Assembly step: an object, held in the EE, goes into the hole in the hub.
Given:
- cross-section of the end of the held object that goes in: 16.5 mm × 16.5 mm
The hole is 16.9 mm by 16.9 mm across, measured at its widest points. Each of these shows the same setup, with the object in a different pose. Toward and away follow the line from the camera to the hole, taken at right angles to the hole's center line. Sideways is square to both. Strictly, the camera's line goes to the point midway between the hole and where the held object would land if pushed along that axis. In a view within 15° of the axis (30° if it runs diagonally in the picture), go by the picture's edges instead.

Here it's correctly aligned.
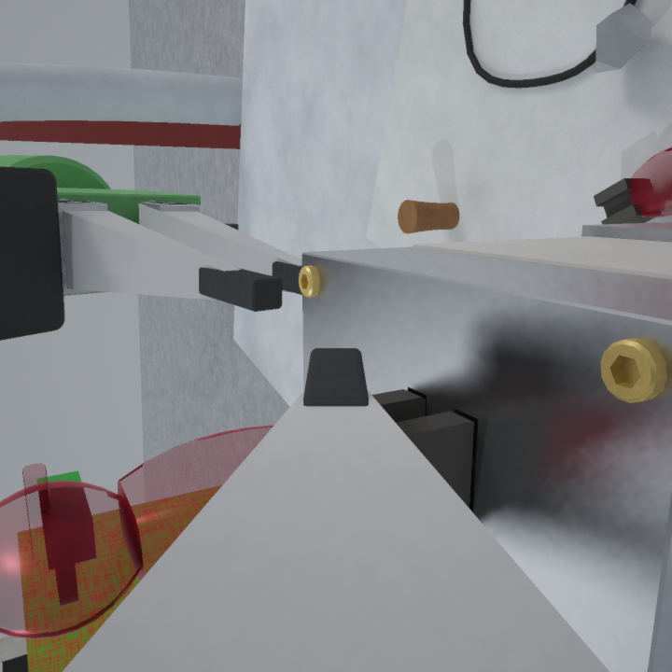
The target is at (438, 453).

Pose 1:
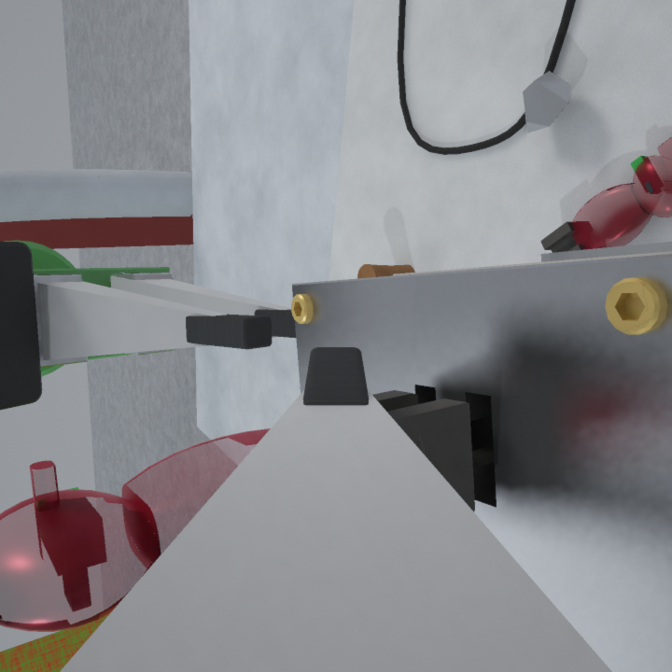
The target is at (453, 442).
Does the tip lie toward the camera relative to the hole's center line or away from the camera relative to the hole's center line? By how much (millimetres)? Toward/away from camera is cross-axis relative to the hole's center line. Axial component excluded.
0 mm
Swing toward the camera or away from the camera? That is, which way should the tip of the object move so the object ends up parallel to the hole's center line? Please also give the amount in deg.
away, 0.1°
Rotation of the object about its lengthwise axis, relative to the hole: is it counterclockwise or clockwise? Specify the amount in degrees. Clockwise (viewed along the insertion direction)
0.0°
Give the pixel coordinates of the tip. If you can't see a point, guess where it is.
(435, 447)
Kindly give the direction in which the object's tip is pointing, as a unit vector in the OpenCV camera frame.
[0.83, -0.11, 0.54]

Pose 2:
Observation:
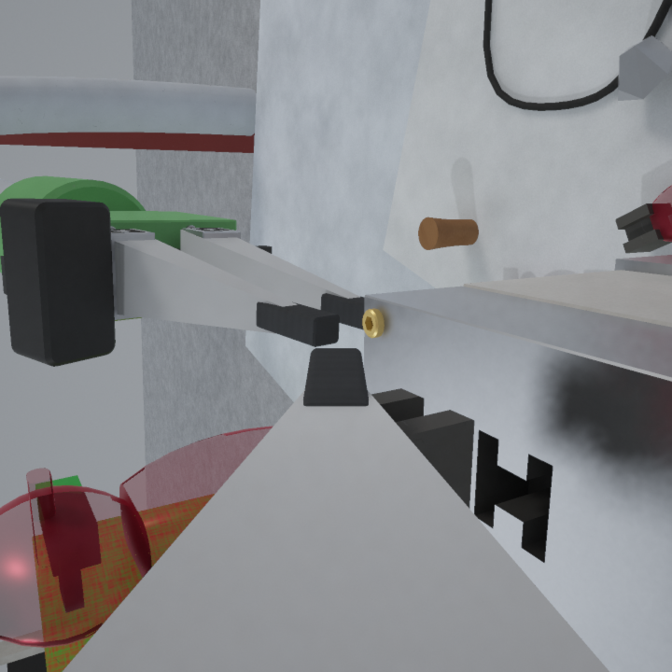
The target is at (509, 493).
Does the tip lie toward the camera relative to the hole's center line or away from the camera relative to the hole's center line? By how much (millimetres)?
toward, 5 mm
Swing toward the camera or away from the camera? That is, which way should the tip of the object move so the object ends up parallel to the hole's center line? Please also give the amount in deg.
toward, 2.1°
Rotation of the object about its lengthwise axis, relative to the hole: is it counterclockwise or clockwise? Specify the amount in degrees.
0.0°
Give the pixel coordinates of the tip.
(436, 452)
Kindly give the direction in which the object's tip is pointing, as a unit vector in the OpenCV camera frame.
[0.86, -0.11, 0.50]

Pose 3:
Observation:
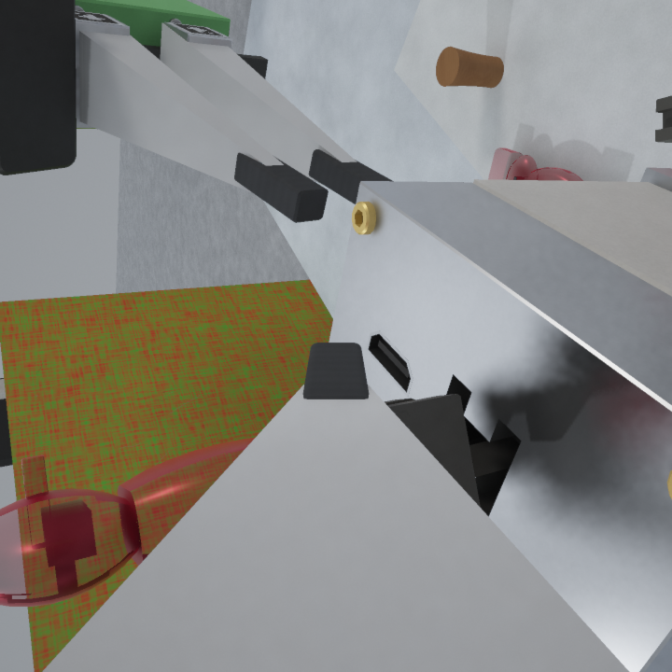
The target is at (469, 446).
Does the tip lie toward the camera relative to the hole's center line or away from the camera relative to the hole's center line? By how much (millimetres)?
toward, 2 mm
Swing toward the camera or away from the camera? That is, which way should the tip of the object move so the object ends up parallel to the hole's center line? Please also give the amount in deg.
0.0°
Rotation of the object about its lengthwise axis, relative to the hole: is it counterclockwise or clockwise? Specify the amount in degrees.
counterclockwise, 40.3°
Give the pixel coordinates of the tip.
(437, 449)
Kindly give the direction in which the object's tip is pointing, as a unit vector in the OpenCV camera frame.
[0.88, -0.11, 0.47]

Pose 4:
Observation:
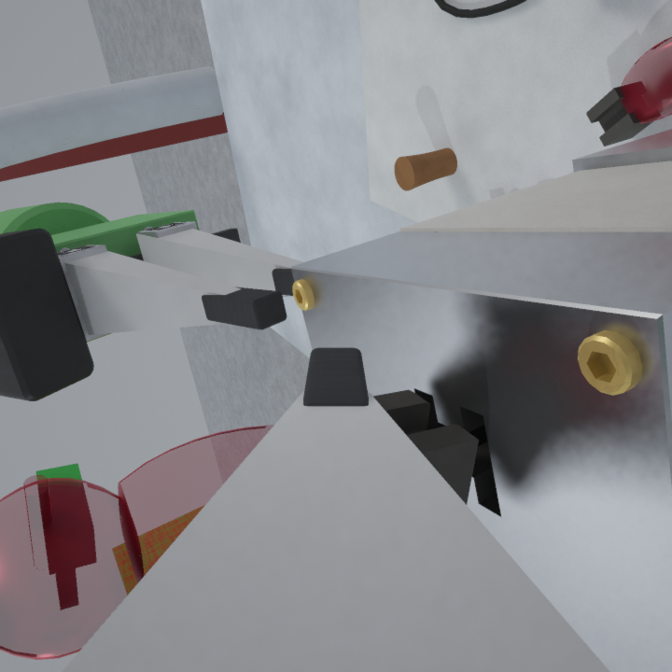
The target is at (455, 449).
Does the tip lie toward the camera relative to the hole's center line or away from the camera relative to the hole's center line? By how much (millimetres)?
0 mm
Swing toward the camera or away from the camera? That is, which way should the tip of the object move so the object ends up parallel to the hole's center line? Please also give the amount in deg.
toward, 8.5°
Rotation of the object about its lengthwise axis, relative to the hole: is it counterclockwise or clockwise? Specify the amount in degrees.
clockwise, 12.1°
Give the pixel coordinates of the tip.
(437, 459)
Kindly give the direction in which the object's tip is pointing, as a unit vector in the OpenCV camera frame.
[0.88, -0.11, 0.47]

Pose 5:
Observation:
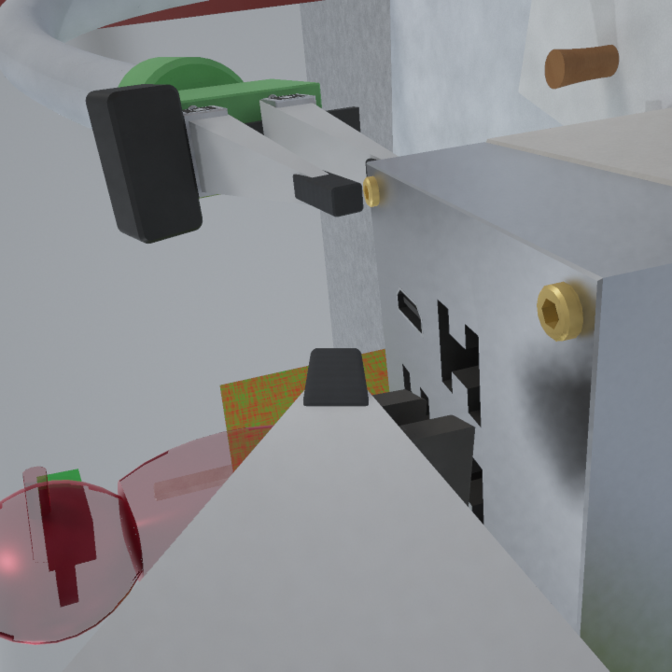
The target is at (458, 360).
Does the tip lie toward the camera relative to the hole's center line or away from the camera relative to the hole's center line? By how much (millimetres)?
toward, 7 mm
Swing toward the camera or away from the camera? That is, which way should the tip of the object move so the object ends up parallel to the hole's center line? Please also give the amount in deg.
toward, 19.4°
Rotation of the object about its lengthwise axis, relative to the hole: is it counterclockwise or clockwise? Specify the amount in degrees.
counterclockwise, 6.5°
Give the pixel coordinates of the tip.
(437, 455)
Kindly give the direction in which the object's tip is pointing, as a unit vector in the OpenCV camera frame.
[0.88, -0.11, 0.47]

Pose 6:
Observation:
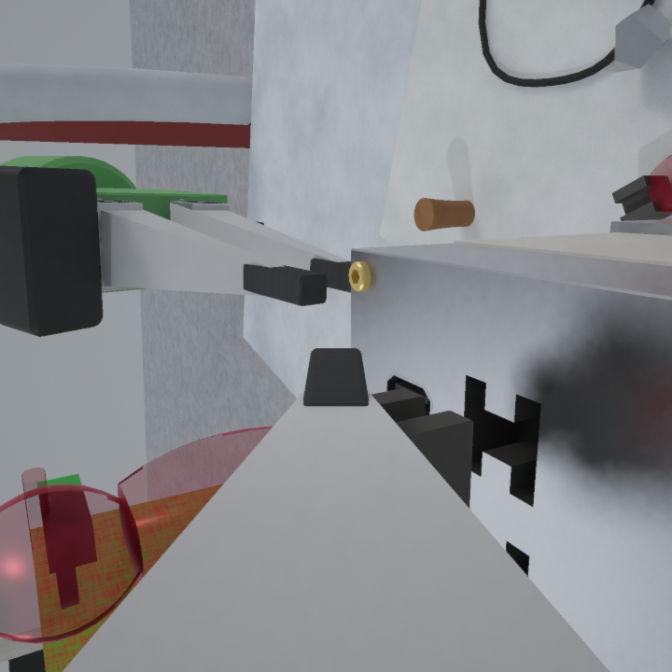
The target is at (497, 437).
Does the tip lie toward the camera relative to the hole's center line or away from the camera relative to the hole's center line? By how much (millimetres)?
0 mm
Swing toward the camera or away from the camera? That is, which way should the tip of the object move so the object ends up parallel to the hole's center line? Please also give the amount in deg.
away, 0.2°
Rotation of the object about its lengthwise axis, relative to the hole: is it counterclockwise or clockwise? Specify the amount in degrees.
0.0°
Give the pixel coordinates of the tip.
(437, 452)
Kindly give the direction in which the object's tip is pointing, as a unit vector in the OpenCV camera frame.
[0.88, -0.12, 0.46]

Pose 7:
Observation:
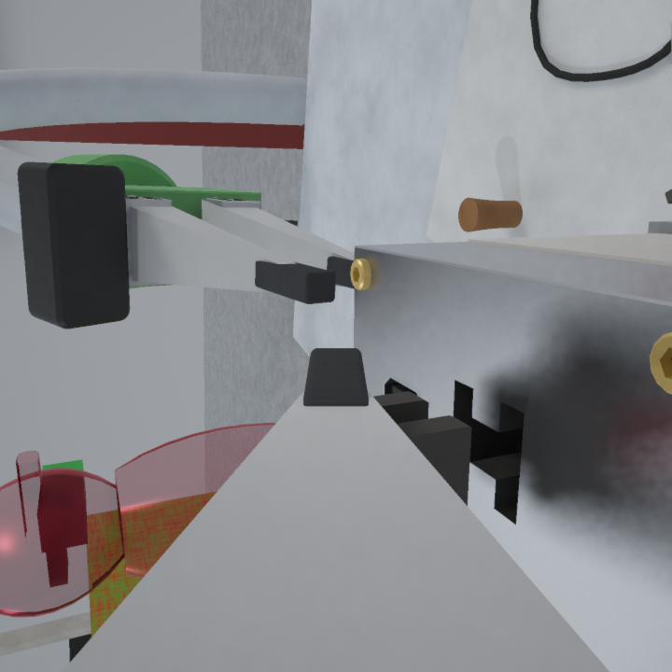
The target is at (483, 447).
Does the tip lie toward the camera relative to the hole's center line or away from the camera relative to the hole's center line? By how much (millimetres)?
away, 2 mm
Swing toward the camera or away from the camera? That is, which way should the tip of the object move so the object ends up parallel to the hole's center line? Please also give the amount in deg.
0.0°
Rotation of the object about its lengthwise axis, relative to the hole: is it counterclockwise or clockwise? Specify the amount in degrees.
0.0°
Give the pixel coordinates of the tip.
(438, 458)
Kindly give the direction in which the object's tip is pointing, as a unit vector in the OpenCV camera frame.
[0.92, -0.09, 0.38]
